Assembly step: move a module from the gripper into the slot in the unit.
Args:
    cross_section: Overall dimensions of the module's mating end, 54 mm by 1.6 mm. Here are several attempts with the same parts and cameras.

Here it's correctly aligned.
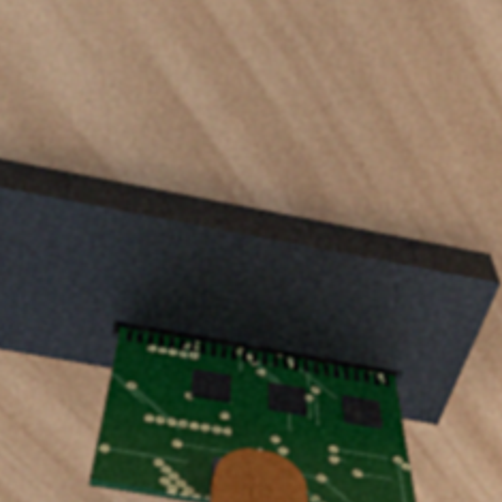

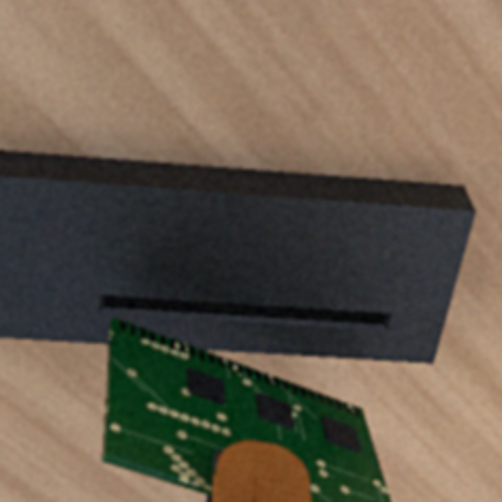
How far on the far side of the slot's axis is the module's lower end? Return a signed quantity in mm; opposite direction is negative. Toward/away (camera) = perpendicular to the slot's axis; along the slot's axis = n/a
8.3
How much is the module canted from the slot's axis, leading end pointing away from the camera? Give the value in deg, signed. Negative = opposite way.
4
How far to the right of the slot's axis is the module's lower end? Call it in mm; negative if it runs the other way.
-1.6
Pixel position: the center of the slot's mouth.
[246, 312]
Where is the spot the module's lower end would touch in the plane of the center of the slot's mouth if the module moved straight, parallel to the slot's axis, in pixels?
[240, 347]

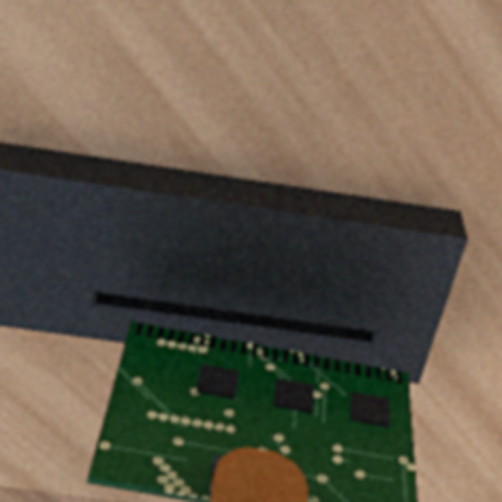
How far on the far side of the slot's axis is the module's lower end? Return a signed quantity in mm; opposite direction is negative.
1.1
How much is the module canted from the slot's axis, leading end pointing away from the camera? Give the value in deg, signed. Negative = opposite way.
-2
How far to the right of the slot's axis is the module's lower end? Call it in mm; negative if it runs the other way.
7.0
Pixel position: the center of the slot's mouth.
[235, 319]
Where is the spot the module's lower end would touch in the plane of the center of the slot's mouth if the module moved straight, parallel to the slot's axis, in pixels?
[270, 326]

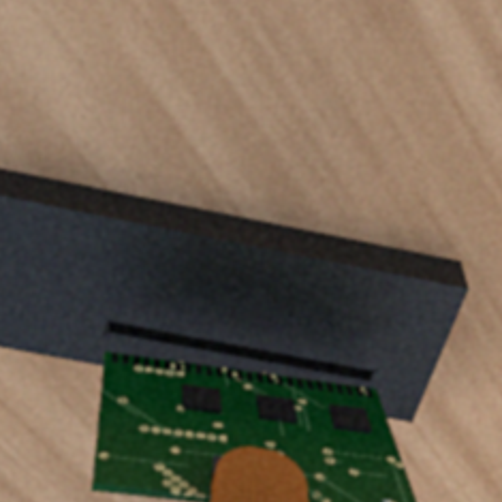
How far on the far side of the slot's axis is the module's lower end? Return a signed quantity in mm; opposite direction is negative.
-2.6
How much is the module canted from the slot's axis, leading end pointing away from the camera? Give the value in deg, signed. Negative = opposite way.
7
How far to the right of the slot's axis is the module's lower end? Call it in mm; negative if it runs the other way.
0.4
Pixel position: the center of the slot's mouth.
[242, 354]
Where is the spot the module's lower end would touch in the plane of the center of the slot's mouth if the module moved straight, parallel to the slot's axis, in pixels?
[244, 344]

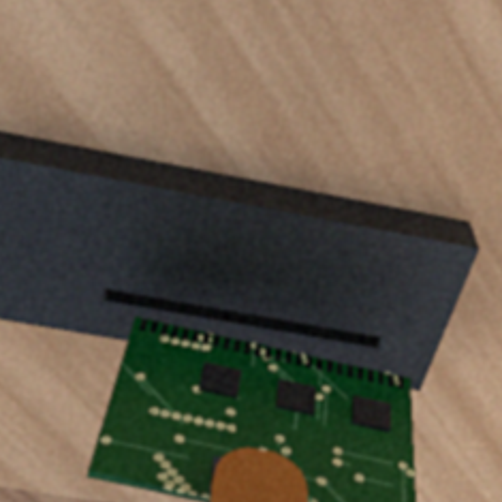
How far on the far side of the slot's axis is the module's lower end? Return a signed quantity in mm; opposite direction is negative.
1.1
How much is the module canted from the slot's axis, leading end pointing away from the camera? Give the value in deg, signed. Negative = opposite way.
-2
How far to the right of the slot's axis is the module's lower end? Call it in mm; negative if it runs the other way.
5.5
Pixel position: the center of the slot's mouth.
[244, 321]
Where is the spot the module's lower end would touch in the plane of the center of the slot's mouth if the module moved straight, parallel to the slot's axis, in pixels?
[272, 325]

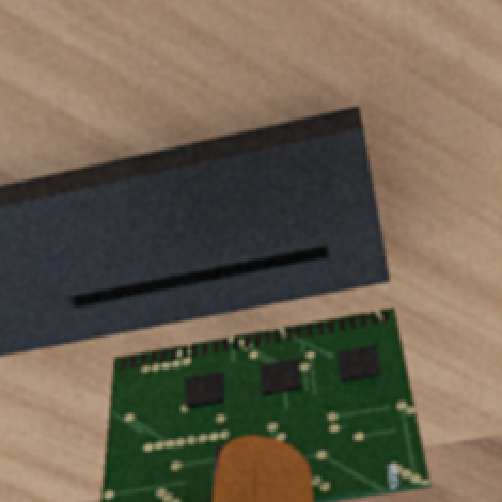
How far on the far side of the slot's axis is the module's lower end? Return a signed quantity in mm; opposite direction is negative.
-3.1
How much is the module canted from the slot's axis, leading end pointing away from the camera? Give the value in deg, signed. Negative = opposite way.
-7
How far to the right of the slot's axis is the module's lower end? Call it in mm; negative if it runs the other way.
11.7
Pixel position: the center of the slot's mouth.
[196, 279]
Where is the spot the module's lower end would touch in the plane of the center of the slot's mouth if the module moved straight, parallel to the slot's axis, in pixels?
[253, 270]

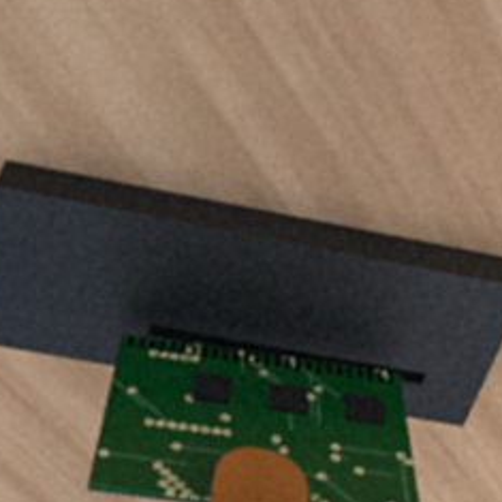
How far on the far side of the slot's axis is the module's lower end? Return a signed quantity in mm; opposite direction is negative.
-2.8
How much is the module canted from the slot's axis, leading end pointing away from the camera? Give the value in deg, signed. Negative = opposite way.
1
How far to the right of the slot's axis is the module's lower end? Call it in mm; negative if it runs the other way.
-5.5
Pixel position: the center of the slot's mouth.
[289, 357]
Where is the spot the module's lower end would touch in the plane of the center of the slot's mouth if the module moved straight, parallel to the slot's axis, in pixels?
[261, 346]

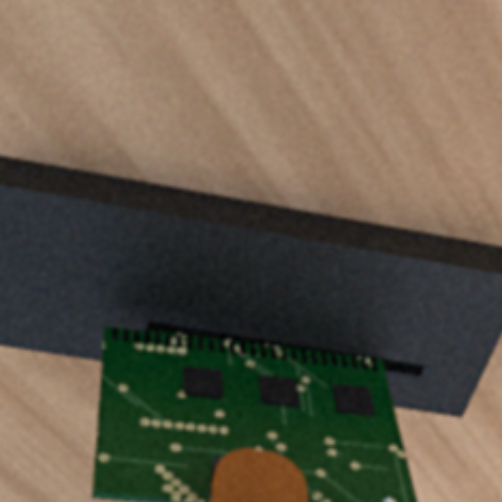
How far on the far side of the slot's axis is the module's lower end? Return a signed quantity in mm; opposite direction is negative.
-3.3
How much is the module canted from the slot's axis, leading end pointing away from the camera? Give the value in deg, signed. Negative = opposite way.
-3
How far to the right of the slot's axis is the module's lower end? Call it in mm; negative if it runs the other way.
-8.0
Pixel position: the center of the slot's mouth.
[287, 351]
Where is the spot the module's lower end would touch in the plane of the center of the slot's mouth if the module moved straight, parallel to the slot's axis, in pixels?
[246, 339]
